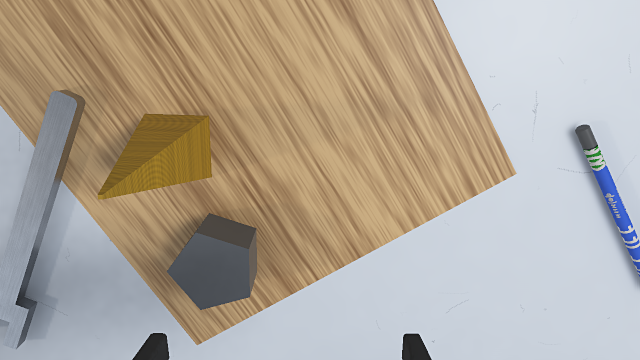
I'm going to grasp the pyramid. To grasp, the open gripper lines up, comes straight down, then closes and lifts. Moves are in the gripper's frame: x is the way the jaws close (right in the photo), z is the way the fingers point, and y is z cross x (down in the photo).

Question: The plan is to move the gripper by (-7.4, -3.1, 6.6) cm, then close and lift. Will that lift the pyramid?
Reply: Yes.
